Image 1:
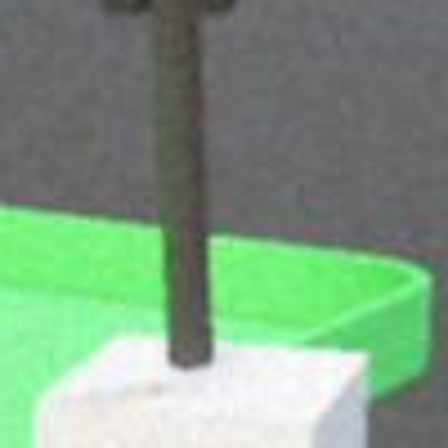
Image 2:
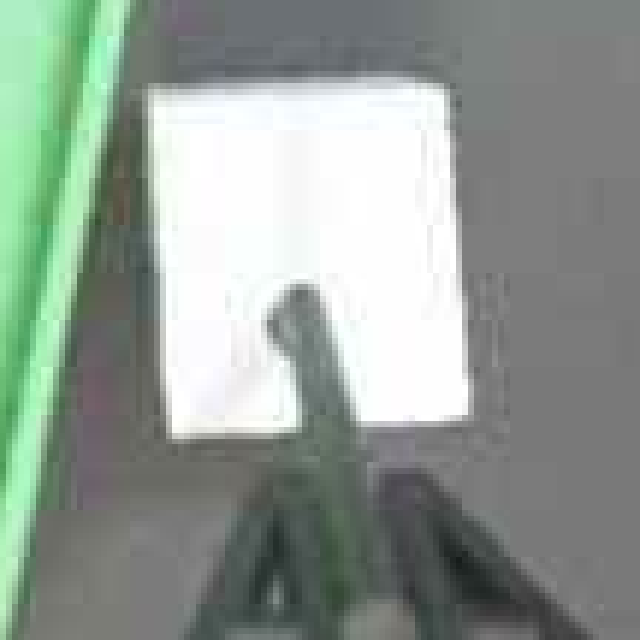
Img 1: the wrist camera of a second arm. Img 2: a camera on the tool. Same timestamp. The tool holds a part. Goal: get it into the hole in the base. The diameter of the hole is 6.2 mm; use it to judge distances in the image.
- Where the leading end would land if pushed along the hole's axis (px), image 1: [189, 384]
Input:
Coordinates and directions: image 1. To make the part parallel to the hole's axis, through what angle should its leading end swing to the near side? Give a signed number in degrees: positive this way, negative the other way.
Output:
+8
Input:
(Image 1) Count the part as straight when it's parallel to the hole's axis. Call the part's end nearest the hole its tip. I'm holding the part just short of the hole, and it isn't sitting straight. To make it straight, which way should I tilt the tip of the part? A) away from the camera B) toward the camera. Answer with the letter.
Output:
B
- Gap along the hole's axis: 2.6 mm
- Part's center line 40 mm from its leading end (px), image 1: [174, 12]
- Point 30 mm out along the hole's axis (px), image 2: [337, 391]
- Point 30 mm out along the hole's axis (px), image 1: [192, 117]
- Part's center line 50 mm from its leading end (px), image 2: [355, 534]
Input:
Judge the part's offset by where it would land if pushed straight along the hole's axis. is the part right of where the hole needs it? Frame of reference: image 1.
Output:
yes
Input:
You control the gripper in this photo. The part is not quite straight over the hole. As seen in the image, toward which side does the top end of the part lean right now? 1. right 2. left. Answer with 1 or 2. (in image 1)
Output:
2
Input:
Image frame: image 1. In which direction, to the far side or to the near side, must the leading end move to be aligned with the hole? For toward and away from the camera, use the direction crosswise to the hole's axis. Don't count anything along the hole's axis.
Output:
Near side
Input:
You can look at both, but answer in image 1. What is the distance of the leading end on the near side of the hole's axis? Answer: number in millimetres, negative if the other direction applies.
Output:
-2.0
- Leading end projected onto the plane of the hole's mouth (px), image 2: [299, 303]
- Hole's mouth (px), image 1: [178, 389]
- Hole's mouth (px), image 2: [294, 325]
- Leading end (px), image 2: [302, 307]
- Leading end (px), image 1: [190, 361]
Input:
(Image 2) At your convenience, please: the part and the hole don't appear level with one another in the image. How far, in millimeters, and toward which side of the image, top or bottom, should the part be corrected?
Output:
Toward the bottom, 2.2 mm
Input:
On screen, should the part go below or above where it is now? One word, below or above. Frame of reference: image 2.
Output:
below
